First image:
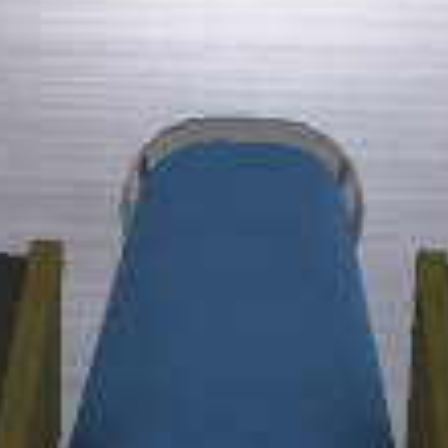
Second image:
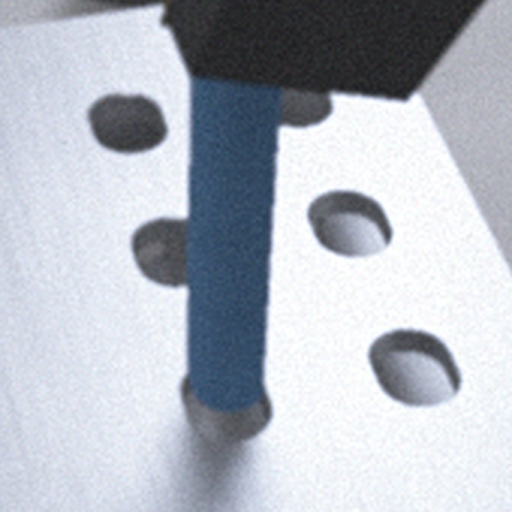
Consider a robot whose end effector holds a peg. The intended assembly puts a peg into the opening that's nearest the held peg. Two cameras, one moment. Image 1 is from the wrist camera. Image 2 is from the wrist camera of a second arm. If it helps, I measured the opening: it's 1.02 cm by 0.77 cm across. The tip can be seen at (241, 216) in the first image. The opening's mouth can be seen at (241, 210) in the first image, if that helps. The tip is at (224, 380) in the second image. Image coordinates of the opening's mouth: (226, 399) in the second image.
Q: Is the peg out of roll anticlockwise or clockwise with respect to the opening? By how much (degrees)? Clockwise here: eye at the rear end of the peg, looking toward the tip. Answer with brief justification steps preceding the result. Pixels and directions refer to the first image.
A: Across its tip, its midline runs from (150, 214) to (331, 218)
Matched to the opening, that would run from (150, 214) to (331, 218)
So it's rolled about 0°
Final answer: 0°
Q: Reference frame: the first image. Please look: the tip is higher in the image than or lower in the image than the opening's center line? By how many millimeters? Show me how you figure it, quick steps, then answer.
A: Tip at (241, 216), opening at (241, 210)
Gap along the axis ≈ 2.5 mm
Pushed straight in, it lands at (241, 206)
Its miss has a component of 4.6 px toward the top of the picture
Scale that way ≈ 22.81 px/mm
Offset = 4.6 / 22.81 = 0.2 mm
Final answer: 0.2 mm higher
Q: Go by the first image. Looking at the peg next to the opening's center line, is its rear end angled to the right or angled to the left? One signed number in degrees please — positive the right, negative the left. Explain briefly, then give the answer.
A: Tip at (241, 216)
30 mm back along its center line: (234, 396)
If it were straight, that would be at (235, 396)
The difference has a component of 0.3 px to the left
At about 32.52 px/mm, that's 0.3 / 32.52 = 0.0 mm
Its rear end leans asin(0.0 / 30) = 0° that way
Final answer: 0
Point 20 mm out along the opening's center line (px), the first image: (238, 312)
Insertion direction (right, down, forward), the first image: [-0.04, 0.02, 1.00]
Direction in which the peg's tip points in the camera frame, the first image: [-0.04, 0.02, 1.00]
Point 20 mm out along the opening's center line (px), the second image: (232, 234)
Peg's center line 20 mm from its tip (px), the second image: (230, 211)
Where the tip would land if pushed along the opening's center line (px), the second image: (224, 400)
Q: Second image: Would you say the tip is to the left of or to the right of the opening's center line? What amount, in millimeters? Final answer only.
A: 0.2 mm left
